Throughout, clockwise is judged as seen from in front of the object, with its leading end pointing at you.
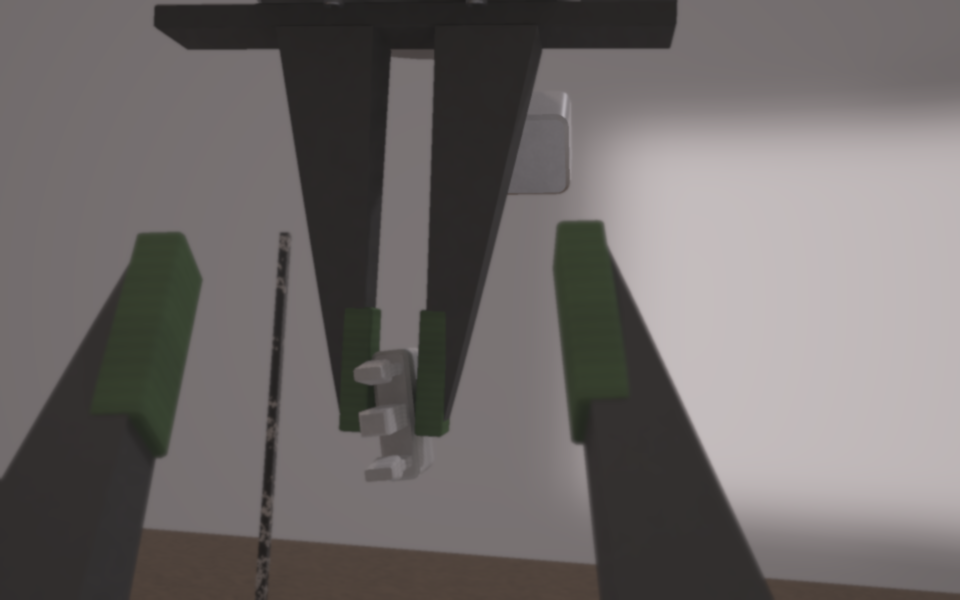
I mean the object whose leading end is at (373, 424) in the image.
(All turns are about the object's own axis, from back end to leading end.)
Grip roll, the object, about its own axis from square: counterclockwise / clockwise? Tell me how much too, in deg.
Counterclockwise, 9°
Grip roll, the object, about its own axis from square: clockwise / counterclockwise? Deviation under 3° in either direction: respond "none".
Counterclockwise
